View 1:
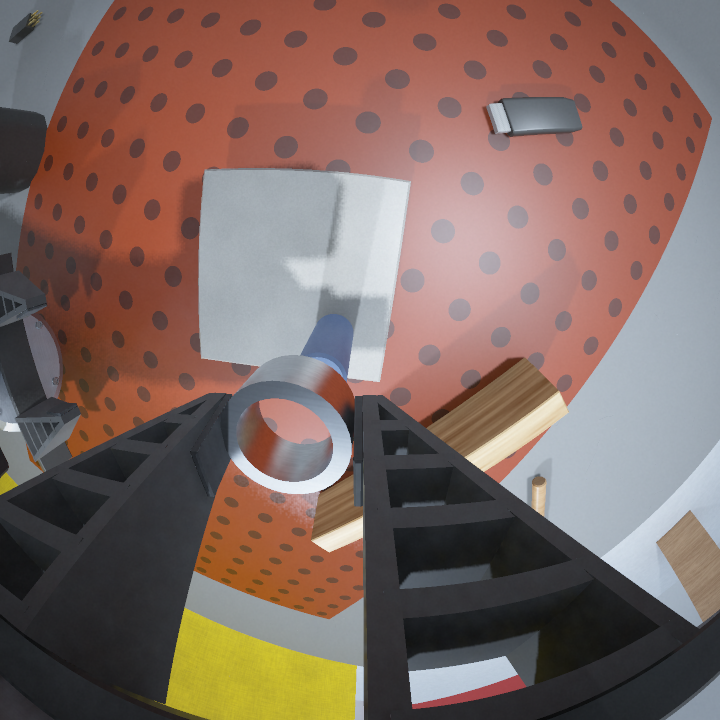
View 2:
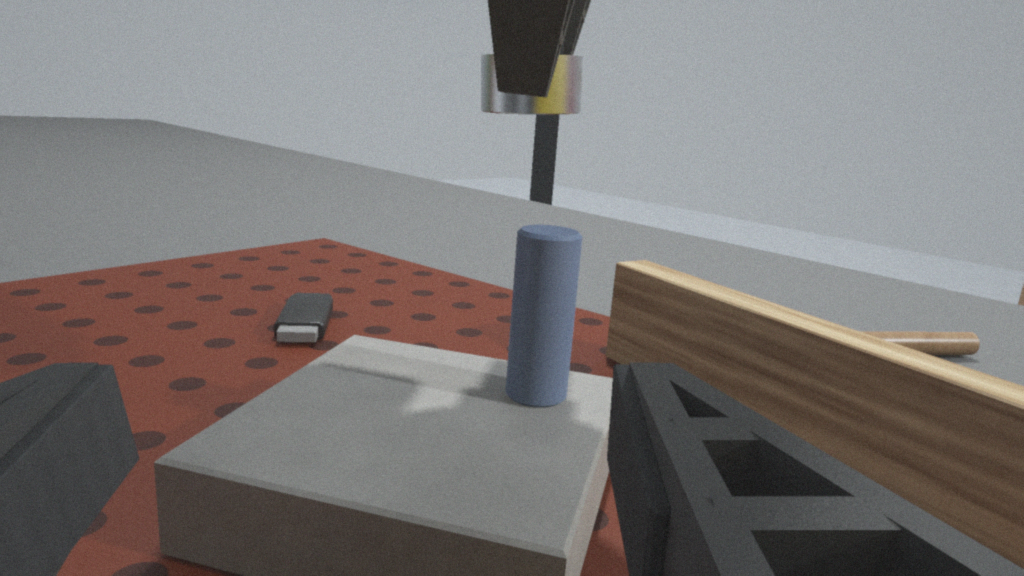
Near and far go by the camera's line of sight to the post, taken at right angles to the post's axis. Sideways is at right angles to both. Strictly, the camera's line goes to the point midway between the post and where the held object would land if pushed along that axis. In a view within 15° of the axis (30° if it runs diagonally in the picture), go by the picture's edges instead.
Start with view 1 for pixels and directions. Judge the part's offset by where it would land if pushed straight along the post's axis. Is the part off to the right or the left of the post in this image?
The left
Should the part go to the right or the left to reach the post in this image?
The right
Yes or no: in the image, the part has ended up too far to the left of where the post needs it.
Yes
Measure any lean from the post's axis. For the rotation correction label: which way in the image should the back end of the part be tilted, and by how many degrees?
Right, 3°
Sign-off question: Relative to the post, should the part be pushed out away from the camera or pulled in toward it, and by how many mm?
Out away from the camera, 7 mm
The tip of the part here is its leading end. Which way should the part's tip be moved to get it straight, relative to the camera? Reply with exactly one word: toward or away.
toward
